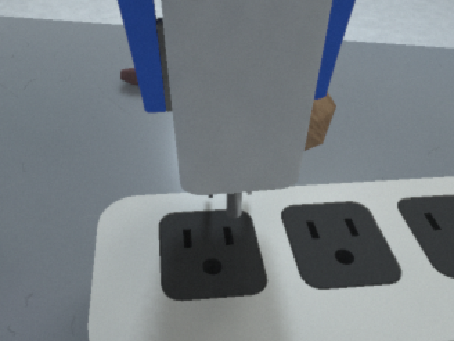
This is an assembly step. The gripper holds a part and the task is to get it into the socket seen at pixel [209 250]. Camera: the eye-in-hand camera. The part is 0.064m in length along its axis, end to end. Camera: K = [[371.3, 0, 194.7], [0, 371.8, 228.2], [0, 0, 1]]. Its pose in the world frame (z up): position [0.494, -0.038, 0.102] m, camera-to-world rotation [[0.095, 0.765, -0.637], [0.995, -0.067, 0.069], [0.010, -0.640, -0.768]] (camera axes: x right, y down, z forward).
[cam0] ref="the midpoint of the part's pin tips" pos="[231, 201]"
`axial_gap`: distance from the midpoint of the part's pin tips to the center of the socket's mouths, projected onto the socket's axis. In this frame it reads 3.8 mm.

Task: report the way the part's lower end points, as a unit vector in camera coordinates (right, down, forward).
[0.05, 0.69, 0.72]

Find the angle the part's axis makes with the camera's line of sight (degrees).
48 degrees

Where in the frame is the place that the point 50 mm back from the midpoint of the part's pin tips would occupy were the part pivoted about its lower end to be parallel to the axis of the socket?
[250, 42]

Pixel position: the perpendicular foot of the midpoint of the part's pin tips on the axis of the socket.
[210, 242]

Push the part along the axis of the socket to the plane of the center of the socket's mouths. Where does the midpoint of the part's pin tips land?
[230, 209]

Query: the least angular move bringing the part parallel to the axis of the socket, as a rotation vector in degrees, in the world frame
[-3, 4, 0]

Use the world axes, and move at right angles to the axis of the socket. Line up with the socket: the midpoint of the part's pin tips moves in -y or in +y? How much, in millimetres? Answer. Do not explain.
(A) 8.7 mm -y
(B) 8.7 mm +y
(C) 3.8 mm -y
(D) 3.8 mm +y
A

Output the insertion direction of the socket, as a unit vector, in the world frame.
[0.00, 0.00, -1.00]

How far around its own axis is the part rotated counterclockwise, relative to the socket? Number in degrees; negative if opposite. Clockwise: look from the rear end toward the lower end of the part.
-2

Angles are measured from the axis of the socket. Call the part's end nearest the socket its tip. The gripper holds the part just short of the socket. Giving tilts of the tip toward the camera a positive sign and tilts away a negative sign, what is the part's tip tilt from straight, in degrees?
+4°

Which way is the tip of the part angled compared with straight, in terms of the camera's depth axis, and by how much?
Toward the camera, 4°

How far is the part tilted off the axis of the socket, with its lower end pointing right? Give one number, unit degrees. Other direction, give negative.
4

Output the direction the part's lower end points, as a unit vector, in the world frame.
[0.08, 0.06, -1.00]

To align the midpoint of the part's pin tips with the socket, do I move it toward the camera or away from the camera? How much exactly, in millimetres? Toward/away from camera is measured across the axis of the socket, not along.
toward, 17.5 mm

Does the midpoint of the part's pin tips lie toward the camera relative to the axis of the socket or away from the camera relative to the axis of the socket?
away
